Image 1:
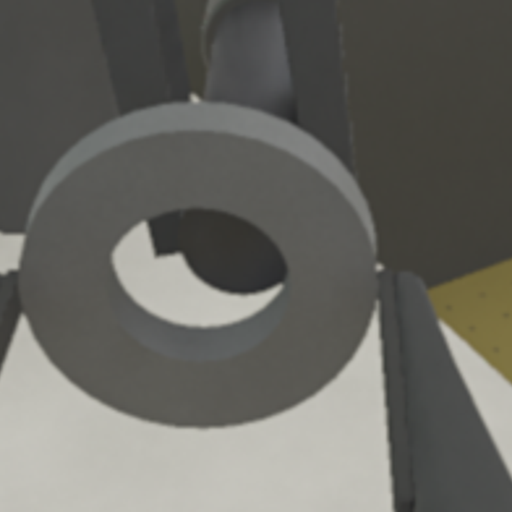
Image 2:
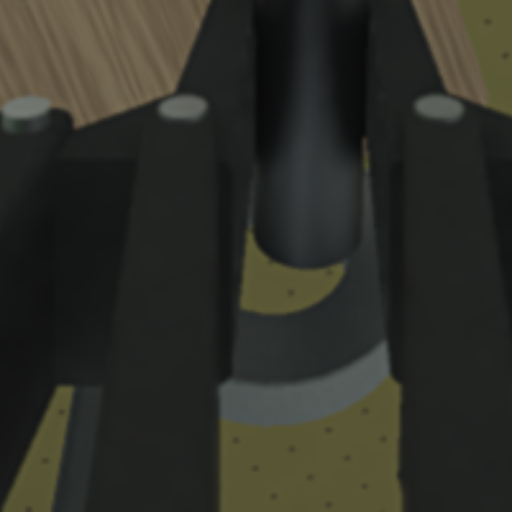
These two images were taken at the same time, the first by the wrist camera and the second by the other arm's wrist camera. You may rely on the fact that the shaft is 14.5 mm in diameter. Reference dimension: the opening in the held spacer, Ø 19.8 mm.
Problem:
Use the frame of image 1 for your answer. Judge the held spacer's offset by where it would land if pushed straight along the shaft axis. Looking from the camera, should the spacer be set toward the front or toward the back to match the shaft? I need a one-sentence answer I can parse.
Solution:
It should be set toward the front.

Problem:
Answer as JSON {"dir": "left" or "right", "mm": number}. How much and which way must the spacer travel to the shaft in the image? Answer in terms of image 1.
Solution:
{"dir": "right", "mm": 4}

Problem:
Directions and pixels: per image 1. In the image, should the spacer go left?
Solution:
No

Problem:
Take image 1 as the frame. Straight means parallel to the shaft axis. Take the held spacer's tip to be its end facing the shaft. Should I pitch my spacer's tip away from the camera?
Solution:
Yes.

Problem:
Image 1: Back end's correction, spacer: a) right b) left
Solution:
b
